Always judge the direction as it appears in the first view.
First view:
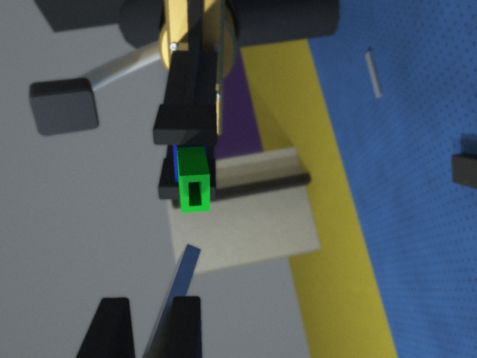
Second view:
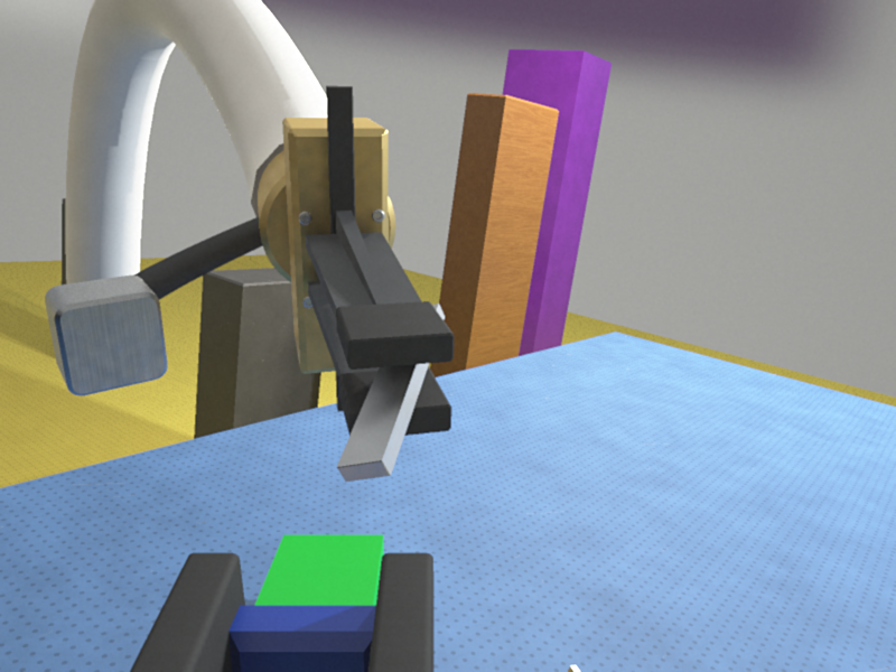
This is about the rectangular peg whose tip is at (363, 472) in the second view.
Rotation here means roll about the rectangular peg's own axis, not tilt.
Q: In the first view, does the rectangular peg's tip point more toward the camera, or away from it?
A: away
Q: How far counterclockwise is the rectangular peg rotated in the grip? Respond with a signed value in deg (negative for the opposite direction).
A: -20
